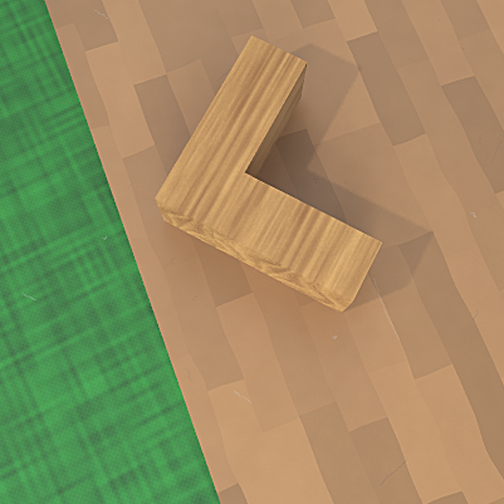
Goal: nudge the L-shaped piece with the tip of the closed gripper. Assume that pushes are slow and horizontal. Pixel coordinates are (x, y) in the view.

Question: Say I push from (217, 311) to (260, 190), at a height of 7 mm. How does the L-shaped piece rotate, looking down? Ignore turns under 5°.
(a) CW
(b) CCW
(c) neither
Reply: c
